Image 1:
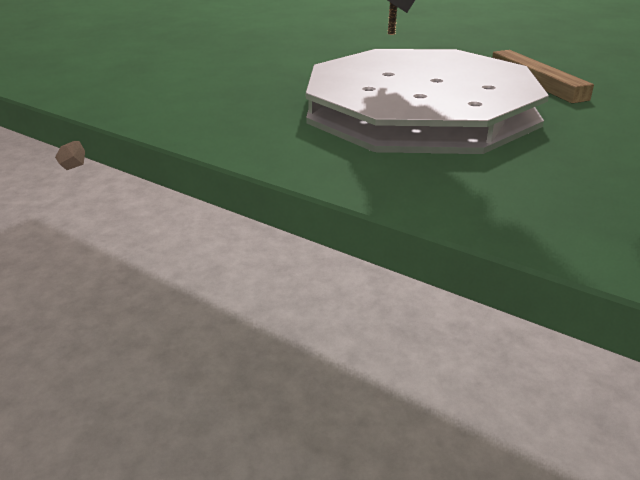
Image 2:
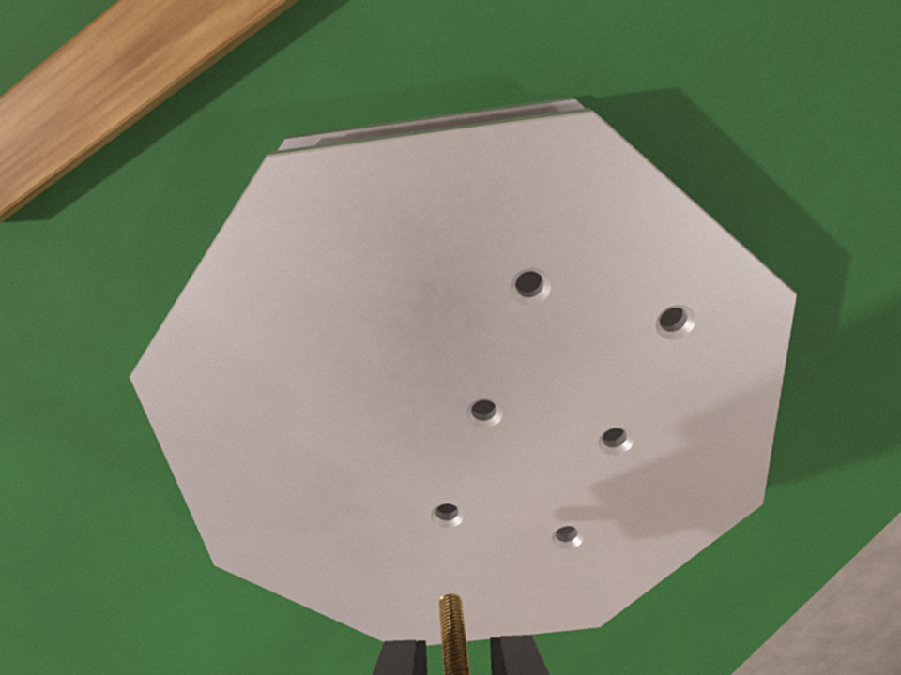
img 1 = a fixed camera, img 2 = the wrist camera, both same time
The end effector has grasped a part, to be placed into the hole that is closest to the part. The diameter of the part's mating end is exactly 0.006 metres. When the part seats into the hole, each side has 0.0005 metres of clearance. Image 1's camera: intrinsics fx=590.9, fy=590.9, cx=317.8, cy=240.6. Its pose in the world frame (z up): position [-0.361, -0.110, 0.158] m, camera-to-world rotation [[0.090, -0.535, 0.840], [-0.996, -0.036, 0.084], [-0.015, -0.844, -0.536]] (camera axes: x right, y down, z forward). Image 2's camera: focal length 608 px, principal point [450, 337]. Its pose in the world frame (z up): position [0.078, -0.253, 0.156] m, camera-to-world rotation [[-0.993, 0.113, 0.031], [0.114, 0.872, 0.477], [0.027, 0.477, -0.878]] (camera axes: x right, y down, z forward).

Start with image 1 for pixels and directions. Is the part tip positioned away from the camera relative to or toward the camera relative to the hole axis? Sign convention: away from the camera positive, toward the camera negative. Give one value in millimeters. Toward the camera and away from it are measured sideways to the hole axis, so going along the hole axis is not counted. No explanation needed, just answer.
-0.2

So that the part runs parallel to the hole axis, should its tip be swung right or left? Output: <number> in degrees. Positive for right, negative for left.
1.5

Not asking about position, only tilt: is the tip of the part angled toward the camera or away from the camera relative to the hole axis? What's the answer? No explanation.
Away

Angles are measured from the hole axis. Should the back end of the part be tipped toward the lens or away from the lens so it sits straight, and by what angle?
Away from the lens, 3.2°
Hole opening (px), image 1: [388, 74]
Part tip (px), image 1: [391, 33]
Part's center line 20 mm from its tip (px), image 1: [393, 5]
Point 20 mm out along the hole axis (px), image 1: [389, 47]
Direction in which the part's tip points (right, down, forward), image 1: [0.00, 0.81, 0.58]
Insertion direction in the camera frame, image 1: [0.01, 0.84, 0.54]
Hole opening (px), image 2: [447, 515]
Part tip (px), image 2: [450, 601]
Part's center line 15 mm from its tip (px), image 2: [455, 655]
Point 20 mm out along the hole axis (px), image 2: [448, 570]
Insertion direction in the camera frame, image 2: [-0.03, -0.48, 0.88]
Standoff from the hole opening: 30.1 mm
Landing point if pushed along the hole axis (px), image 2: [447, 513]
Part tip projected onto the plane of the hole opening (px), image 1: [389, 74]
